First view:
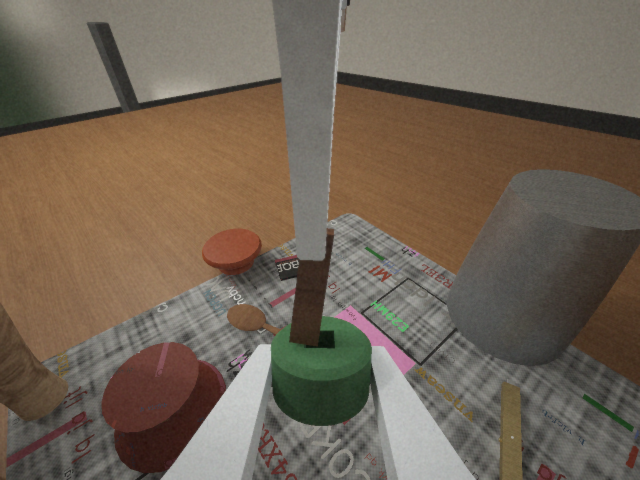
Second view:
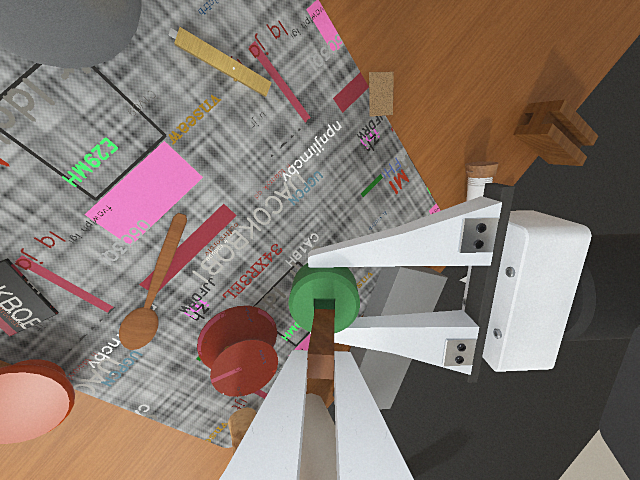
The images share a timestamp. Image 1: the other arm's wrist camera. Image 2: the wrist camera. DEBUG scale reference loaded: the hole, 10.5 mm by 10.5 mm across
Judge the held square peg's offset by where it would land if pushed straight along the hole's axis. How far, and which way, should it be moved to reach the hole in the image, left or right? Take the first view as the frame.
5.3 mm right

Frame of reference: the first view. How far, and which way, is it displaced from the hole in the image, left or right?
5.3 mm left

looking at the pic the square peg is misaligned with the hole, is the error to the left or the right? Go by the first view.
to the left

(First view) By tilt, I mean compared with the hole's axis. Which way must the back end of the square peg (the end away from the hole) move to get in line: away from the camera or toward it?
Toward it

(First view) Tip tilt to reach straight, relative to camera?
2° away from the camera.

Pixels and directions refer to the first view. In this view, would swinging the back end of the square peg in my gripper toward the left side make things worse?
No

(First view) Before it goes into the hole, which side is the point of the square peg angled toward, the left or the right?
It's angled toward the left.
